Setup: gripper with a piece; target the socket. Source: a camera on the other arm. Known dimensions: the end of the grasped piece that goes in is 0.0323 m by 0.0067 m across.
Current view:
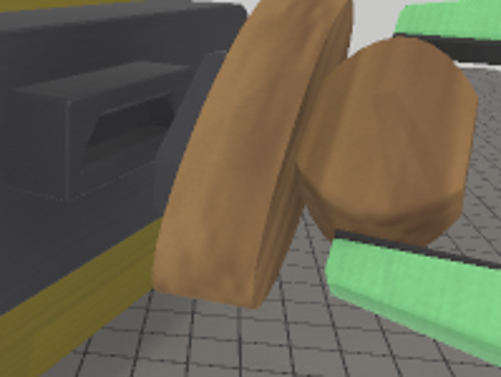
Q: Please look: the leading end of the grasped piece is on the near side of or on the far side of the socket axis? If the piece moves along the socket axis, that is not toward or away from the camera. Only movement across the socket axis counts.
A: near side

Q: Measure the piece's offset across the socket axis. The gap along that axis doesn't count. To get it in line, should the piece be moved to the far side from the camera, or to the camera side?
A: To the far side from the camera, 5 mm.

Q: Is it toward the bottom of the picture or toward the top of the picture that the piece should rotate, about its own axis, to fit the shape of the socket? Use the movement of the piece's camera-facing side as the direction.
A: up

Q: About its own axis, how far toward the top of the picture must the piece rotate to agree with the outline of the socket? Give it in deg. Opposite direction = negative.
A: 37.0

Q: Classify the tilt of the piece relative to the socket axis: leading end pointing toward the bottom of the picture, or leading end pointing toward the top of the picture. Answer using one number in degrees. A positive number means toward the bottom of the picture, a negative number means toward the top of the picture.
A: 0.6

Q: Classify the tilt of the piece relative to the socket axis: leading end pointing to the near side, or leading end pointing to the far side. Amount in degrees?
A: 2.4° to the near side

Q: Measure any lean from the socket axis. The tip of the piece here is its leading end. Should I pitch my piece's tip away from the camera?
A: Yes.
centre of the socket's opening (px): [139, 126]
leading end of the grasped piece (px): [186, 115]
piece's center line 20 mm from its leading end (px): [316, 133]
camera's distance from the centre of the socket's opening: 12.2 cm
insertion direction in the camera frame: [-0.86, -0.12, 0.50]
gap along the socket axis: 11 mm
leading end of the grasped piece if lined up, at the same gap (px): [197, 136]
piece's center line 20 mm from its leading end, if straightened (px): [314, 134]
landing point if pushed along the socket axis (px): [126, 106]
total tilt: 2.5°
